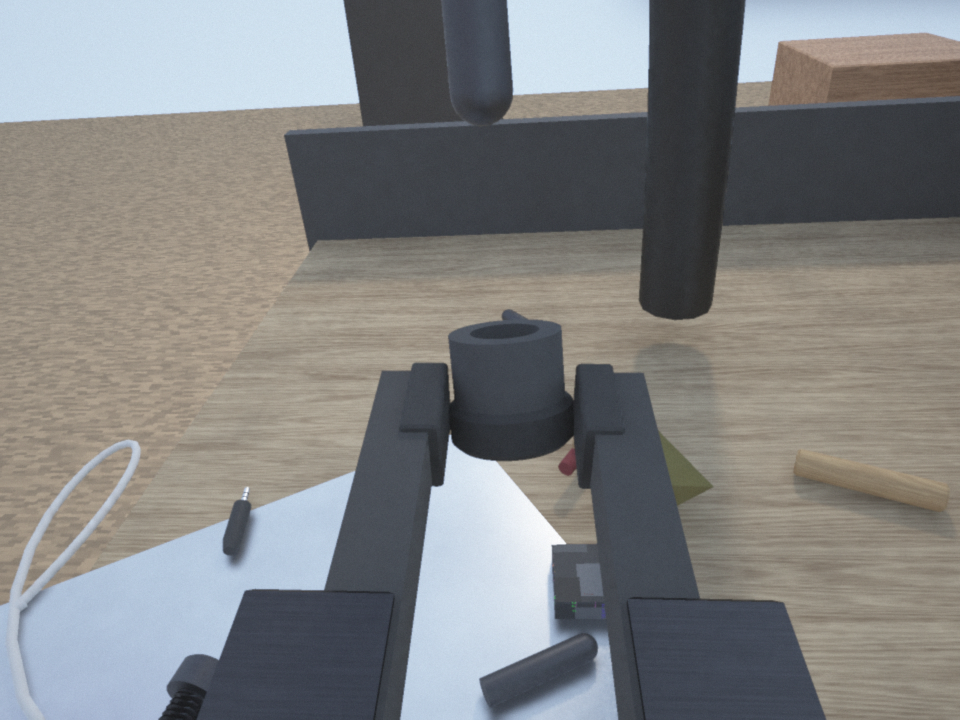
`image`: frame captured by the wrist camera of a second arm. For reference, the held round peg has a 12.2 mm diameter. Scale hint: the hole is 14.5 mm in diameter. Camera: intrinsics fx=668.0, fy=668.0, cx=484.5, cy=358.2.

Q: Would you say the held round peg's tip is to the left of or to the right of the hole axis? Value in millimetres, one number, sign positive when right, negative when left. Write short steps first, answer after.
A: Tip at [484, 125], hole at [504, 331]
Gap along the axis ≈ 40.7 mm
Pushed straight in, it lands at [500, 329]
Its miss has a component of 3.8 px left
Scale that way ≈ 4.8 px/mm
Offset = 3.8 / 4.8 = 0.8 mm
Answer: -0.8

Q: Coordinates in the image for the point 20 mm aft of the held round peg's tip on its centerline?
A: [475, 13]

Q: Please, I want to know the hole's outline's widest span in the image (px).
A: 70 px

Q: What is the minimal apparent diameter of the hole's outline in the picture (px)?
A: 15 px

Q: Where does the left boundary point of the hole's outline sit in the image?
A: [469, 333]

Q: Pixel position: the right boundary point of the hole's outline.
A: [539, 328]

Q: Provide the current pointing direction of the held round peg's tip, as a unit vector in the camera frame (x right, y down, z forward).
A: [0.08, 0.97, 0.25]

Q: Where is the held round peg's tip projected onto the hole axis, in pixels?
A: [488, 124]

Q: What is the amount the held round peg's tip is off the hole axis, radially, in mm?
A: 1.6 mm

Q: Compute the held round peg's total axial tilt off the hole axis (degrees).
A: 0°
